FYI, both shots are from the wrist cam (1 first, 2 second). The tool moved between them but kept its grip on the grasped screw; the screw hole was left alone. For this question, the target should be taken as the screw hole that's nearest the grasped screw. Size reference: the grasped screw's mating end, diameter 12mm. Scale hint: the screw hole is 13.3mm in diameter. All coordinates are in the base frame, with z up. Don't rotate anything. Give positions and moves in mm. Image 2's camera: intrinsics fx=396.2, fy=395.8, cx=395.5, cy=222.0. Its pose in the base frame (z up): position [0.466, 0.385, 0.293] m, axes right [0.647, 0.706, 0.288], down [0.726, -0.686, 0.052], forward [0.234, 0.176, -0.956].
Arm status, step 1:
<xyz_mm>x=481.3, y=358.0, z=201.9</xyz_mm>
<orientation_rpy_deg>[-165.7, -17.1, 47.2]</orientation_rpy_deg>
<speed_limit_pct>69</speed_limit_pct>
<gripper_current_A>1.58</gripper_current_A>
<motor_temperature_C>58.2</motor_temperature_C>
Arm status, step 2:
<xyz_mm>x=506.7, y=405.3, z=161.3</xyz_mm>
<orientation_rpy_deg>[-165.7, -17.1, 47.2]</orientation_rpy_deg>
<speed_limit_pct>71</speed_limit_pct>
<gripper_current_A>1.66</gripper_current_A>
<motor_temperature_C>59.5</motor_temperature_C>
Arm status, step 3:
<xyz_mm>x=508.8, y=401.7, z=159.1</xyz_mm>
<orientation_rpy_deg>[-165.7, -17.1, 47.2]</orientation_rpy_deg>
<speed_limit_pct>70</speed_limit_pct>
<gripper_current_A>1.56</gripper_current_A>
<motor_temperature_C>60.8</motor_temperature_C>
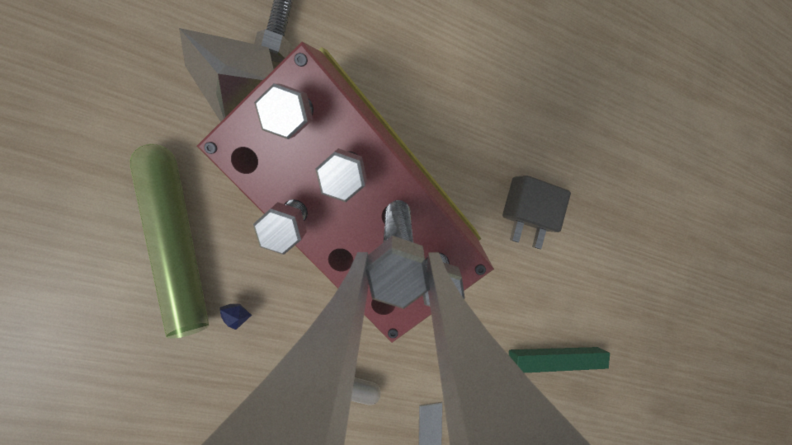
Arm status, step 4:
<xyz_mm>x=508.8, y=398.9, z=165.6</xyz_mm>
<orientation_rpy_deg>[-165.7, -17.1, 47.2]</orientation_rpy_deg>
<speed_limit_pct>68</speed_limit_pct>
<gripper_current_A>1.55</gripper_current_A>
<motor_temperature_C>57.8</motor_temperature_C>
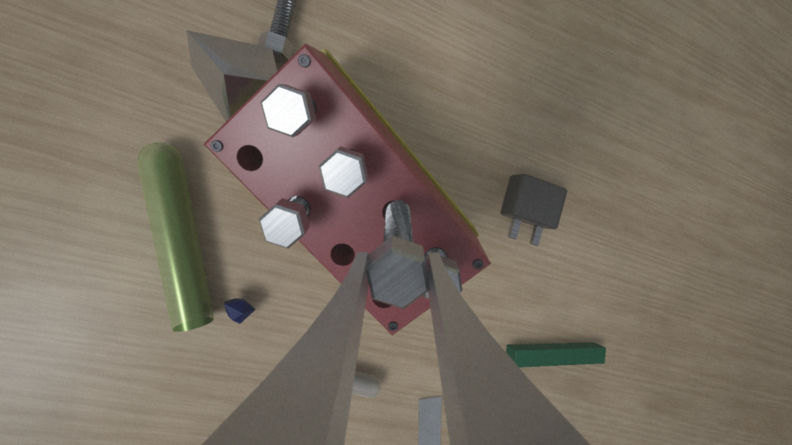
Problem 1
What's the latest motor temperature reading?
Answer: 57.8 C
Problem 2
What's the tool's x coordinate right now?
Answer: 508.8
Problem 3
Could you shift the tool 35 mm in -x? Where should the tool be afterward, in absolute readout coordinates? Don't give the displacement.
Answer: x=473.8, y=398.9, z=165.6
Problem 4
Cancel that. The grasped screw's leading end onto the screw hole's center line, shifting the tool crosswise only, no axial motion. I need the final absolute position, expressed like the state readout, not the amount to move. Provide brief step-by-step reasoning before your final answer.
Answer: Now at x=508.8, y=398.9, z=165.6
Move by x=1.9, y=-3.6, z=-1.5
x: 508.8 + 1.9 = 510.7
y: 398.9 - 3.6 = 395.3
z: 165.6 - 1.5 = 164.1
Answer: x=510.7, y=395.3, z=164.1
